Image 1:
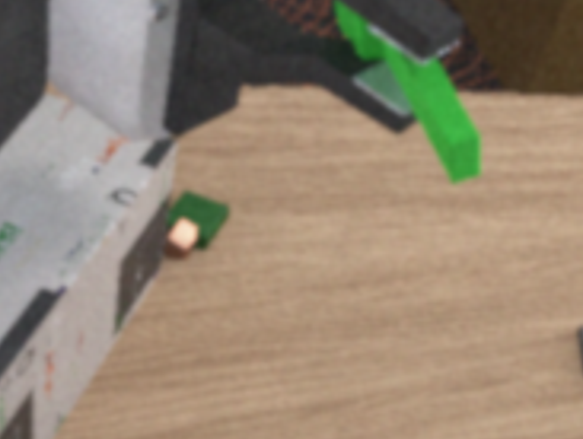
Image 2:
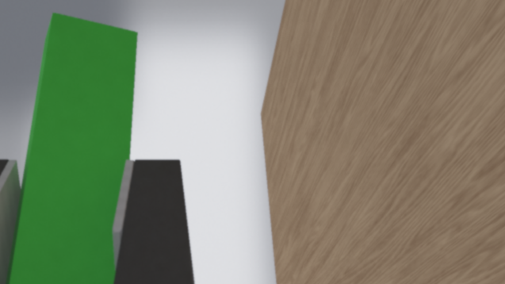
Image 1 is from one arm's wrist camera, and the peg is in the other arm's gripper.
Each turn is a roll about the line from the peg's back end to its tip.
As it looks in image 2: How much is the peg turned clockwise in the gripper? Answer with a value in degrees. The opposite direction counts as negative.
21
